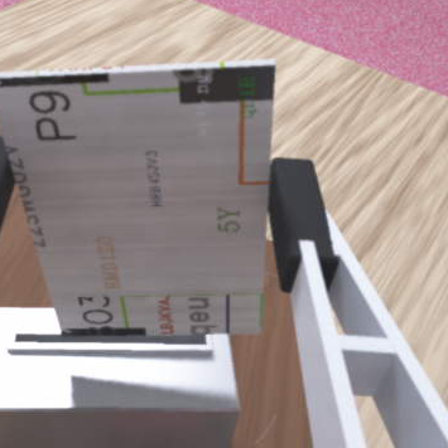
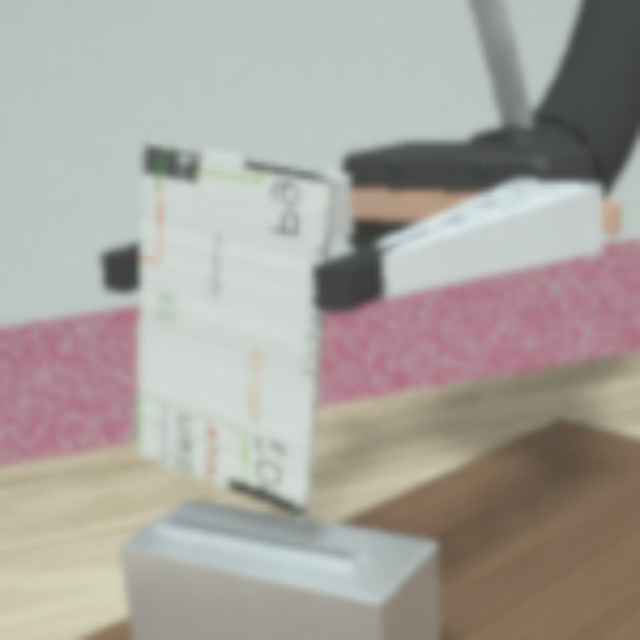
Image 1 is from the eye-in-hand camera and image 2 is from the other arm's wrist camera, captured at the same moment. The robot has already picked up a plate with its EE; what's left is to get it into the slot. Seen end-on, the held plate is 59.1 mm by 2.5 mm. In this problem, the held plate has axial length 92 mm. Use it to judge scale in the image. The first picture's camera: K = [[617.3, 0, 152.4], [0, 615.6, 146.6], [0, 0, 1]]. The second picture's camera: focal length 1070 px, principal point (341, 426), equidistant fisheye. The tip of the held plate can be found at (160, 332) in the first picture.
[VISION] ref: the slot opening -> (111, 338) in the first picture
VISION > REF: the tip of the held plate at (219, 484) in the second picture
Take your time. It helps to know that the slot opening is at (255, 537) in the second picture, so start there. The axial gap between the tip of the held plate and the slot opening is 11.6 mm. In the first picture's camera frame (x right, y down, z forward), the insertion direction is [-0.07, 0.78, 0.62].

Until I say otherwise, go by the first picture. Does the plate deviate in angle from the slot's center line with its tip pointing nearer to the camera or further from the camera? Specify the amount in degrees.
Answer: 1.2° further
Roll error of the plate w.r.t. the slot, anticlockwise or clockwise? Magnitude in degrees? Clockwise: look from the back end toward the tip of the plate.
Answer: 3.9° clockwise
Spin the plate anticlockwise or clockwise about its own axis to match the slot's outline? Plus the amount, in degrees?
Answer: 3.9° anticlockwise
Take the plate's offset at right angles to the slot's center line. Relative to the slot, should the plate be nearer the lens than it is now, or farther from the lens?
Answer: Farther
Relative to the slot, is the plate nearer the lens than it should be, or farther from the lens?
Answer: Nearer
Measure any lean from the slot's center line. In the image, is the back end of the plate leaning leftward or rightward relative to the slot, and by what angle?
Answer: Leftward, 8.2°
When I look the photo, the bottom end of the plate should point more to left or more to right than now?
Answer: left
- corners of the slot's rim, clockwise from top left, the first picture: (15, 332), (205, 335), (206, 344), (13, 343)
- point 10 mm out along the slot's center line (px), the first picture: (112, 319)
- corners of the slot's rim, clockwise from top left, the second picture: (164, 521), (172, 517), (355, 553), (349, 559)
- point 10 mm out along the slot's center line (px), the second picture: (252, 504)
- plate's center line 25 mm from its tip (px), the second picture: (222, 402)
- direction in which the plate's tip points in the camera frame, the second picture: [-0.08, 0.91, 0.40]
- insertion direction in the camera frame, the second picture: [0.05, 0.94, 0.34]
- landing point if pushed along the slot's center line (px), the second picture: (223, 521)
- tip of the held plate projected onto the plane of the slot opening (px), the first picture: (157, 354)
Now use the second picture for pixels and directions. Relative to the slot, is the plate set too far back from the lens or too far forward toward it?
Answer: Too far back from the lens, 12.6 mm.
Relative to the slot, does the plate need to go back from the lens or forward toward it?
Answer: Forward toward the lens, 12.6 mm.
